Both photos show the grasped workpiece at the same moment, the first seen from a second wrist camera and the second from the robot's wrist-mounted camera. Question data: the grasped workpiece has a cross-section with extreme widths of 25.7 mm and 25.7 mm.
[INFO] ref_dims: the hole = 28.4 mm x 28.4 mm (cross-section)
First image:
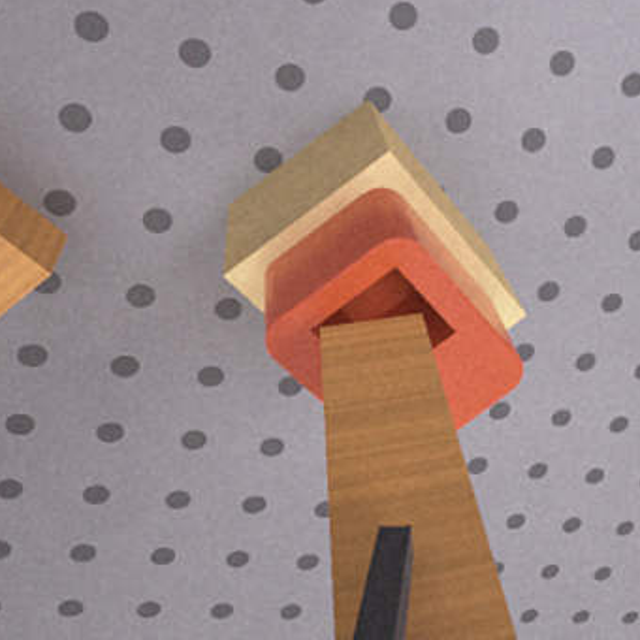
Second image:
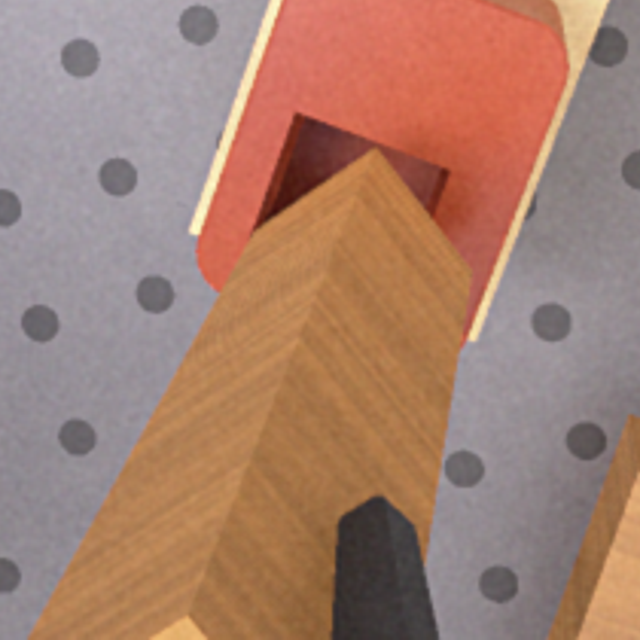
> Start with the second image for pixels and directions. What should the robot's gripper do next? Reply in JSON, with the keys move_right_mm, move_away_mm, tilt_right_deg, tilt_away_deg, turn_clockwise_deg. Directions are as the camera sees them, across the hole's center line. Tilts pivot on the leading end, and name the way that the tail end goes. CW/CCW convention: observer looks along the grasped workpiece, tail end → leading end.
{"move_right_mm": -4.7, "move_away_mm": -0.5, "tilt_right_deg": 1, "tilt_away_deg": -5, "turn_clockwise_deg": -33}
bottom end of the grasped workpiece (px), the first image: [375, 364]
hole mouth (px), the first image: [385, 331]
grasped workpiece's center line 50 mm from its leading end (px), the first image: [397, 496]
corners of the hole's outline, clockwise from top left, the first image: [310, 330], [395, 266], [456, 332], [375, 392]
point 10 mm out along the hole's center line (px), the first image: [390, 352]
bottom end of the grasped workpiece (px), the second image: [362, 251]
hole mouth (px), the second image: [345, 215]
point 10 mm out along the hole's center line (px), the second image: [337, 236]
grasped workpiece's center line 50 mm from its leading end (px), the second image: [300, 426]
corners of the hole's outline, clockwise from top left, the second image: [295, 110], [451, 170], [394, 319], [241, 259]
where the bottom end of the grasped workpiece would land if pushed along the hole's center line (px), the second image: [369, 227]
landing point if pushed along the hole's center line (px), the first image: [370, 340]

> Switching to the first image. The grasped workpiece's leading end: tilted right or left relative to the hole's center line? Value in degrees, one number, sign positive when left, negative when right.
-1.7

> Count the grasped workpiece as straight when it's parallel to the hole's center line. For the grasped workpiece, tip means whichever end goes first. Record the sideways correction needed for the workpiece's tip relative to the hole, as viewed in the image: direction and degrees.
Left, 1.7°

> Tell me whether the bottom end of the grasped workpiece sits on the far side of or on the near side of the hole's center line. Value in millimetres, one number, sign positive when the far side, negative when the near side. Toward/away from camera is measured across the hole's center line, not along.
2

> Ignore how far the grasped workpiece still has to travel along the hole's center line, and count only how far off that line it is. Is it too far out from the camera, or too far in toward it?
Too far out from the camera, 2 mm.
